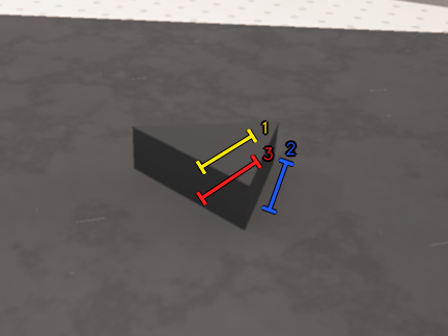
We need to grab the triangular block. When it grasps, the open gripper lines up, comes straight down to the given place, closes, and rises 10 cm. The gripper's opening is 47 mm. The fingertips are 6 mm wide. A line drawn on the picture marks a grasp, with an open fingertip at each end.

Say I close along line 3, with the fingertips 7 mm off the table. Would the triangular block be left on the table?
Yes.
